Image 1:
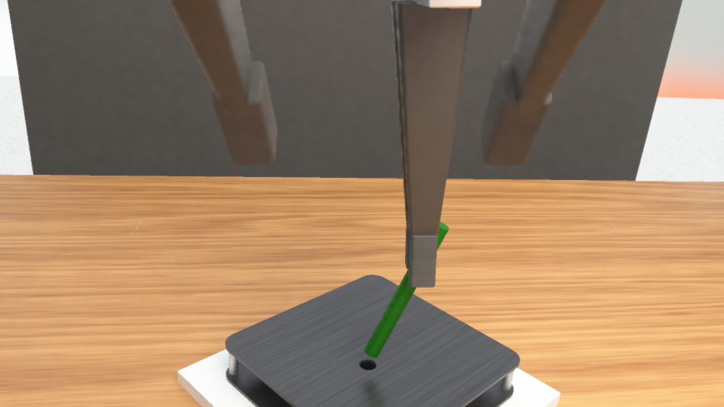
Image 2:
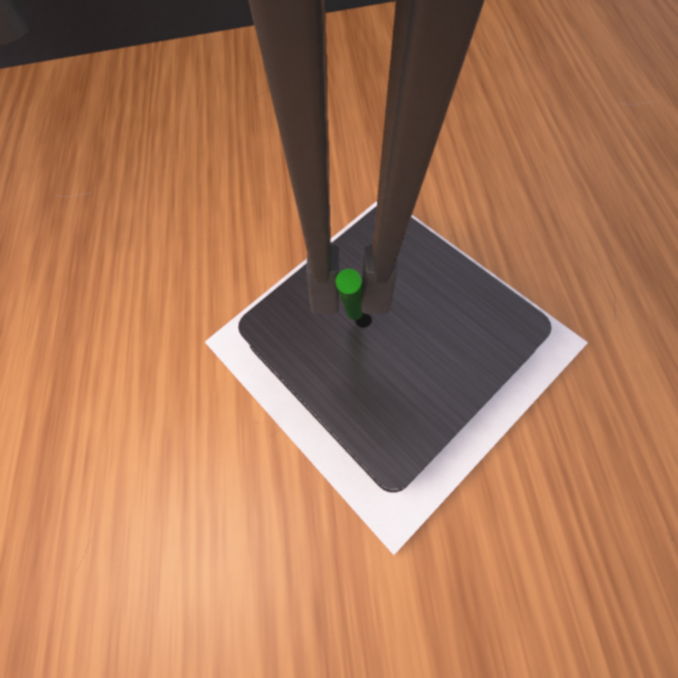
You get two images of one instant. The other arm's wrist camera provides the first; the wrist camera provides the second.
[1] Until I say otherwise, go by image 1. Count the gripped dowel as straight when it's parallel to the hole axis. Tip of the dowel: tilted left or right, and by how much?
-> Left by 20°
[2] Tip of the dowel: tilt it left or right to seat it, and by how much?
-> Right by 20°
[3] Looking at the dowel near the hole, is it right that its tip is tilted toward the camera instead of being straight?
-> Yes
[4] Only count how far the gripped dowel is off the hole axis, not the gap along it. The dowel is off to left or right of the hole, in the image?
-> Right
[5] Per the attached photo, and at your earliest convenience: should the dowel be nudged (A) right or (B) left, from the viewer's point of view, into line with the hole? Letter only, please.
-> B
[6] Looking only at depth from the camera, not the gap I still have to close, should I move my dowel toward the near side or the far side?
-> Toward the far side.
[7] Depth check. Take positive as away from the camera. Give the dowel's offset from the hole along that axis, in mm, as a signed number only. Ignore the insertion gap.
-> -3.7
